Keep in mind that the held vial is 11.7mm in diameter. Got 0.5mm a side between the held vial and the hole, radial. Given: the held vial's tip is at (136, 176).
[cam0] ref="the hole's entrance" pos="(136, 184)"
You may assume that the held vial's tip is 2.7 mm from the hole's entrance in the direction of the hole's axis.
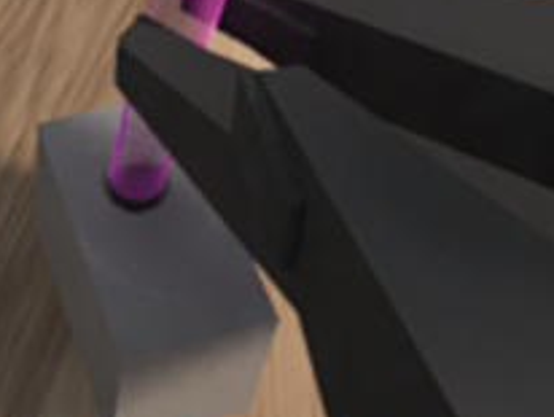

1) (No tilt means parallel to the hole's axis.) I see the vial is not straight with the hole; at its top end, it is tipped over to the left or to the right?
It is tipped to the right.

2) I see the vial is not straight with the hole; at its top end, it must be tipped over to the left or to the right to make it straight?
It must be tipped to the left.

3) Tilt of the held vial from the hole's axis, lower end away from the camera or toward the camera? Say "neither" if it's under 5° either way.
Away
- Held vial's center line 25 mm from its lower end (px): (152, 119)
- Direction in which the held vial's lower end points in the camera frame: [-0.02, 0.41, 0.91]
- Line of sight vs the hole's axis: 34°
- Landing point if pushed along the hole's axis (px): (135, 183)
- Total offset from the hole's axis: 0 mm
